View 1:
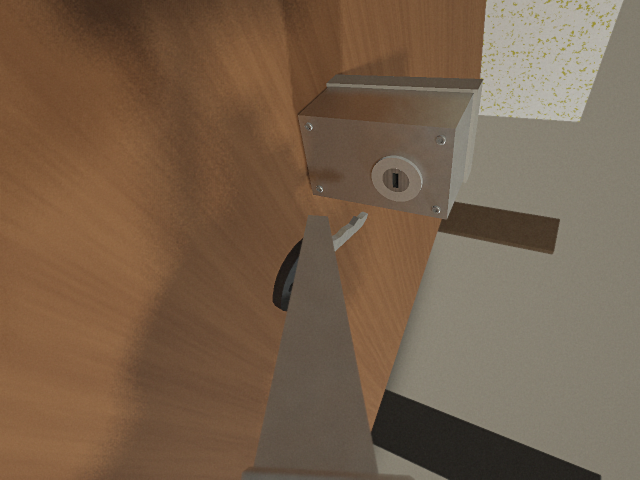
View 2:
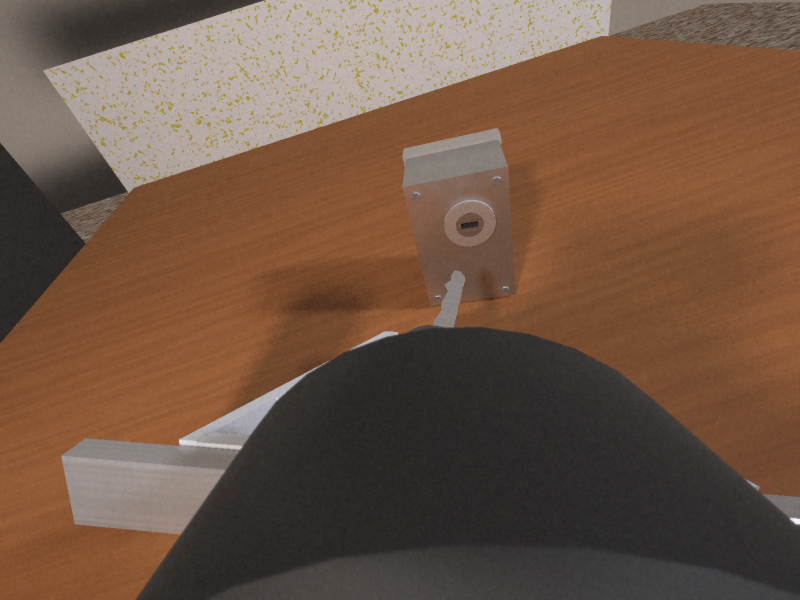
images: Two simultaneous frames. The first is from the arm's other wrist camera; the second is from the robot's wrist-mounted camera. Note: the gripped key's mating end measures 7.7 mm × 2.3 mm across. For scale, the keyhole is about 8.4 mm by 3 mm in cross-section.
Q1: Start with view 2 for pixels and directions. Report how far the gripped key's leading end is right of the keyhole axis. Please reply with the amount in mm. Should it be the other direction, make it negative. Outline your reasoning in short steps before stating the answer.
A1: Leading end at (457, 272), keyhole at (469, 225)
Gap along the axis ≈ 38.3 mm
Pushed straight in, it lands at (453, 227)
Its miss has a component of 16.7 px left
Scale that way ≈ 2.04 px/mm
Offset = 16.7 / 2.04 = 8.2 mm
So: -8.2
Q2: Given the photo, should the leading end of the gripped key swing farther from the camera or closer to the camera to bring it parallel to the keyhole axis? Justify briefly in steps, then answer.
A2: Leading end at (457, 272)
20 mm back along its center line: (448, 306)
If it were straight, that would be at (459, 303)
The difference has a component of 2.8 px farther from the camera
At about 1.93 px/mm, that's 2.8 / 1.93 = 1.5 mm
Its back end leans asin(1.5 / 20) = 4° that way, so its leading end points closer to the camera
So: farther
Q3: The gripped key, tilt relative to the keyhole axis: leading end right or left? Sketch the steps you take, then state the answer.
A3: Leading end at (457, 272)
20 mm back along its center line: (448, 306)
If it were straight, that would be at (459, 303)
The difference has a component of 11.5 px left
At about 2.58 px/mm, that's 11.5 / 2.58 = 4.5 mm
Its back end leans asin(4.5 / 20) = 13° that way, so its leading end points right
So: right
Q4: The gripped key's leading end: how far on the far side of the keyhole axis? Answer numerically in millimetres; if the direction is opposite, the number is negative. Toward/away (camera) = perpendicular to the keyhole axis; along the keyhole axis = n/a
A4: 0.0
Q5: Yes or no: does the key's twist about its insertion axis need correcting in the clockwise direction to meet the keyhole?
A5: No
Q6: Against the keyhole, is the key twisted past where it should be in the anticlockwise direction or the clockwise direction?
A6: clockwise
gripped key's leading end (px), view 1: (365, 214)
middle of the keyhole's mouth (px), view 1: (395, 180)
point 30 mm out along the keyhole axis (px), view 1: (372, 217)
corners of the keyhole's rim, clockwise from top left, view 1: (392, 172), (398, 173), (398, 188), (392, 187)
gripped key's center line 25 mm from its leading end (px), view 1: (334, 242)
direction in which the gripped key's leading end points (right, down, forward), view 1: [0.54, -0.45, 0.71]
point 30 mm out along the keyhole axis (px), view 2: (474, 259)
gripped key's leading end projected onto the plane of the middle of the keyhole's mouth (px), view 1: (395, 166)
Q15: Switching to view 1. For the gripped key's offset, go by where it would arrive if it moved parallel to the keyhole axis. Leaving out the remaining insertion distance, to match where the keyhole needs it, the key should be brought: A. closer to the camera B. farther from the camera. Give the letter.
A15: B
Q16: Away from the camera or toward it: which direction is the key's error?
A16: Toward the camera.
